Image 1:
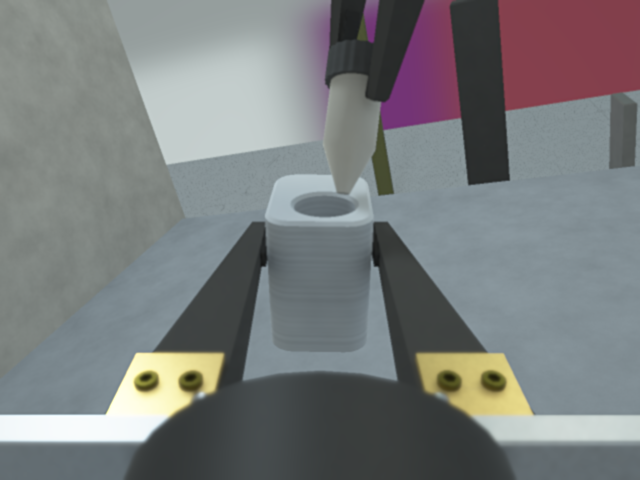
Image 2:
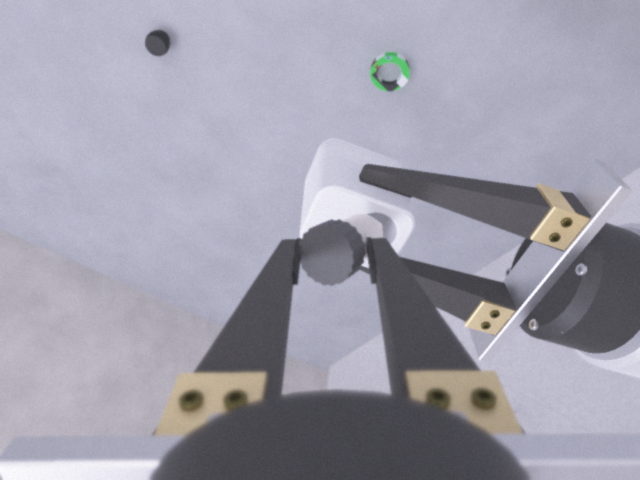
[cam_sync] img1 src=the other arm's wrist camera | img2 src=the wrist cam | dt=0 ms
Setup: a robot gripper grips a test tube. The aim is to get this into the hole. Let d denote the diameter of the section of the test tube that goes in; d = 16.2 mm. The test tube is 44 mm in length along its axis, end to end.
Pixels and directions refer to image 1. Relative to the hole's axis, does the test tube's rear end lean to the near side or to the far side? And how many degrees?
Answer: far side, 33 degrees
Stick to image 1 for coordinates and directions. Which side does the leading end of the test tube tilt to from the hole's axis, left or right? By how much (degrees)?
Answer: left, 6 degrees
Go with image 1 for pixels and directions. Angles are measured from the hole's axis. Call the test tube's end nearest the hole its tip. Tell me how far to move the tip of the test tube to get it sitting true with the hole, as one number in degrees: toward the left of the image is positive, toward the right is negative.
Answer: -6°
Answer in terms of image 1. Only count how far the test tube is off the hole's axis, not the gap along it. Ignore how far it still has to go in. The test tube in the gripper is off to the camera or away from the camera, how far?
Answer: Away from the camera, 1 mm.
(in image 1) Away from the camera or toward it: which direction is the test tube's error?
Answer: Away from the camera.
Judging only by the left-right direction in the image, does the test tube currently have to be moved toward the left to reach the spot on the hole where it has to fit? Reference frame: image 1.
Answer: Yes
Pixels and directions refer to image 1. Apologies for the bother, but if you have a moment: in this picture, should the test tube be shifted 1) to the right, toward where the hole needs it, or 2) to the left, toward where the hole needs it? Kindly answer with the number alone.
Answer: 2
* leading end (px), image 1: (343, 193)
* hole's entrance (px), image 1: (324, 203)
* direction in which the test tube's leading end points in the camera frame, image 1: [-0.13, 0.99, -0.11]
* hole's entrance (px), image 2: (373, 234)
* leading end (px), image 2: (377, 226)
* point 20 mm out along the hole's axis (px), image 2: (377, 264)
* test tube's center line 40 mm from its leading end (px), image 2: (330, 252)
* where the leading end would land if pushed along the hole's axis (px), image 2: (377, 222)
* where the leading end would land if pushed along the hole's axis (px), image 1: (342, 202)
